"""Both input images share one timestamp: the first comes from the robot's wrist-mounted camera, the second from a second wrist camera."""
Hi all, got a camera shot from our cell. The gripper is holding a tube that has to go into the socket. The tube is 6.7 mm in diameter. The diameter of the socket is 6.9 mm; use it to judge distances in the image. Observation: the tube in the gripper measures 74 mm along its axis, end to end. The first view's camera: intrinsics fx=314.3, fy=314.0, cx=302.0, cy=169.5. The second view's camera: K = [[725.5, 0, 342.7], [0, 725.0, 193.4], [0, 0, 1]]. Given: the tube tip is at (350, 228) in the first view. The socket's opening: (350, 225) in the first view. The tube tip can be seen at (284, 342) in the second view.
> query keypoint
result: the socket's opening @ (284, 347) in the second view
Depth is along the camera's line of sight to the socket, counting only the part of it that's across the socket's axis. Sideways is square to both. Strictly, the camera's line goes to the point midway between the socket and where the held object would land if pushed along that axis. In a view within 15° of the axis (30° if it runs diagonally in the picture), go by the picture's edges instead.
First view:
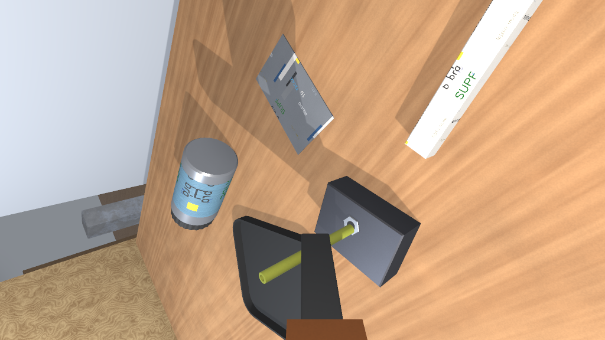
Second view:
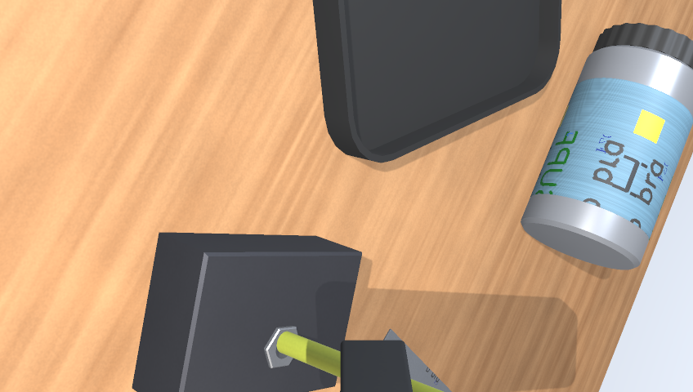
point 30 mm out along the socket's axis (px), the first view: (321, 241)

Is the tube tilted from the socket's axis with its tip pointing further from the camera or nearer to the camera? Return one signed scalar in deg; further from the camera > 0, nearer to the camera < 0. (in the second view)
0
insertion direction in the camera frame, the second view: [-0.72, -0.21, 0.67]
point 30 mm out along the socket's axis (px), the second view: (356, 385)

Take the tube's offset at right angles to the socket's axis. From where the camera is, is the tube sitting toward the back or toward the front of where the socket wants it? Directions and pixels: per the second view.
front
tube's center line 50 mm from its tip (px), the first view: (295, 259)

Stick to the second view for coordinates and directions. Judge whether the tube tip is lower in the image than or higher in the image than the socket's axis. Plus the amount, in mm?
higher, 1.5 mm
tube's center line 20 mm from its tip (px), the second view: (333, 361)
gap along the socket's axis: 0.4 mm
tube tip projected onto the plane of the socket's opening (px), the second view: (284, 341)
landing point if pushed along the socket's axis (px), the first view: (350, 228)
